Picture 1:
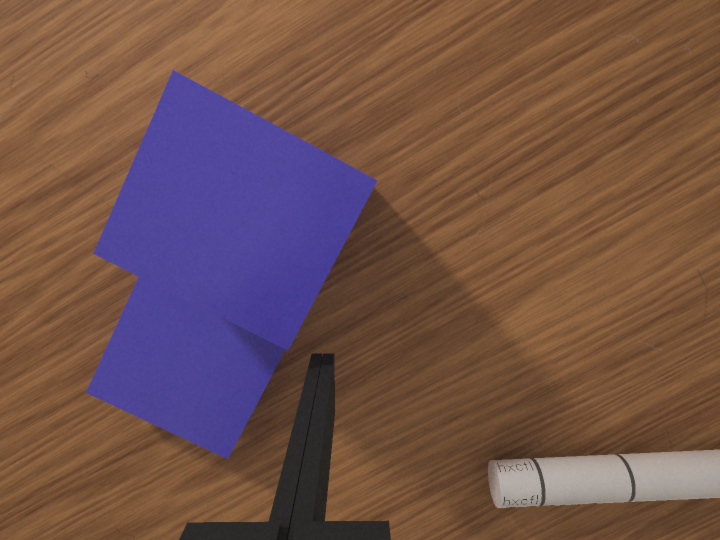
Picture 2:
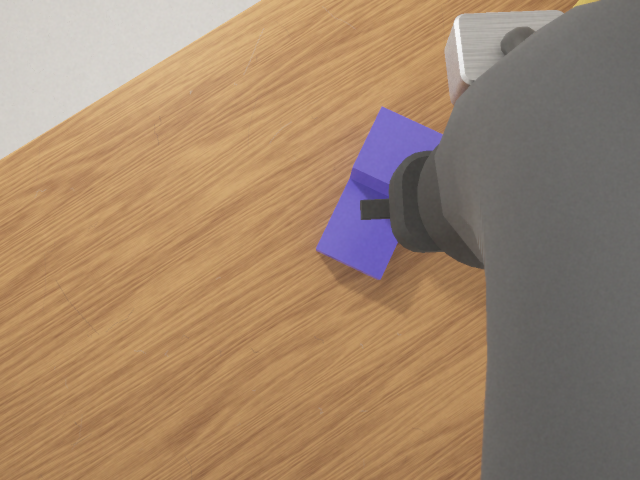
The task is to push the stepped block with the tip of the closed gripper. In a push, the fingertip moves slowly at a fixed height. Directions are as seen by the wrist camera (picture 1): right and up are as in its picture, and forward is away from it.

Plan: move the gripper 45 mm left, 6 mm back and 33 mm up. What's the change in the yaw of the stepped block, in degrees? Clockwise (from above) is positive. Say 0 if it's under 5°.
0

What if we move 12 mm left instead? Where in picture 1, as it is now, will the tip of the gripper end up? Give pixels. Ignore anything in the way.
(283, 381)

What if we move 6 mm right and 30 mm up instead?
(345, 276)

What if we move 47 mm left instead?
(161, 381)

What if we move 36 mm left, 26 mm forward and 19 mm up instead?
(226, 308)

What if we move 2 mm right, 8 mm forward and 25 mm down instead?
(333, 456)

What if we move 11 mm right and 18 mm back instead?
(360, 399)
